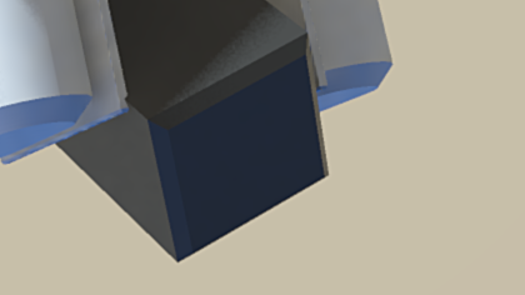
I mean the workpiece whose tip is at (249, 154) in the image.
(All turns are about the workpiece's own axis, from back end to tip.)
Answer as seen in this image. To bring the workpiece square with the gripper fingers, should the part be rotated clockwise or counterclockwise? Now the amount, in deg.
clockwise, 25°
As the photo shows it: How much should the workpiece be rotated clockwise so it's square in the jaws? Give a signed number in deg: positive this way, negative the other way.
+25
